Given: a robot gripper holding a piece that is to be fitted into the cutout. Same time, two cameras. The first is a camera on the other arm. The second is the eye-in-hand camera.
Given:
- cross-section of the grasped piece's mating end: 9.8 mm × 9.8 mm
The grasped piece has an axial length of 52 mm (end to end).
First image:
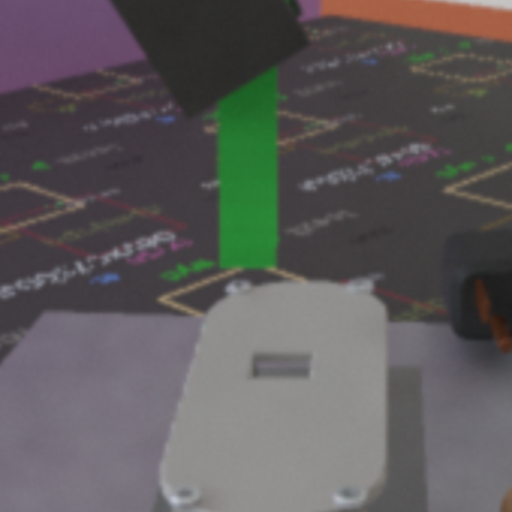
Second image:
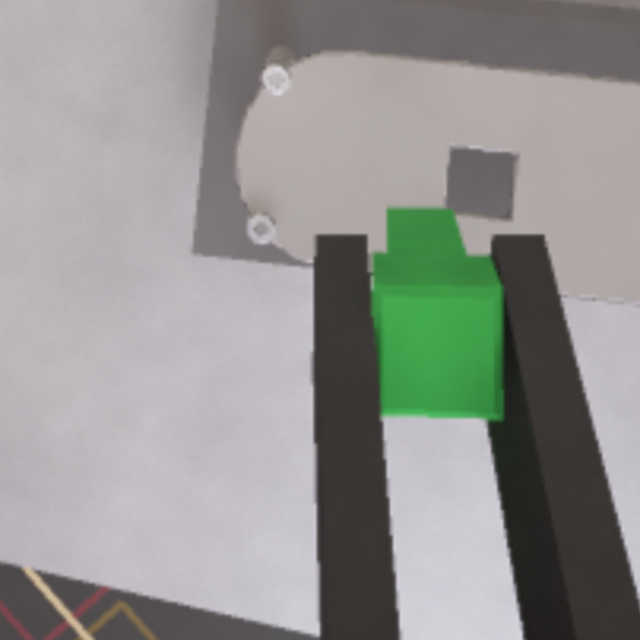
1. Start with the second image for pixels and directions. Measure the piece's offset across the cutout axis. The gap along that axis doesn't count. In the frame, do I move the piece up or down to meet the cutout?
up
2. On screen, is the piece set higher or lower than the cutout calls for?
lower
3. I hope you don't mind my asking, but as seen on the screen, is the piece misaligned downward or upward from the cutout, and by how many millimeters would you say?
Downward, 5 mm
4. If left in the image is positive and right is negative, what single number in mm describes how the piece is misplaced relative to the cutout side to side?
+11 mm
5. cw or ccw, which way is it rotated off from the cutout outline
ccw
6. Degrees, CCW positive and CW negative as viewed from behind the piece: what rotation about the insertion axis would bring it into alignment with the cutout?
-6°
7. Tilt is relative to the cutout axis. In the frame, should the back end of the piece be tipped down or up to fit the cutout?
down
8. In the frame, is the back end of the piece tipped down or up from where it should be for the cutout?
up
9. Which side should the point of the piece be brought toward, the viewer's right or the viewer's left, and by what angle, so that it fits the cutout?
The viewer's left, 2°
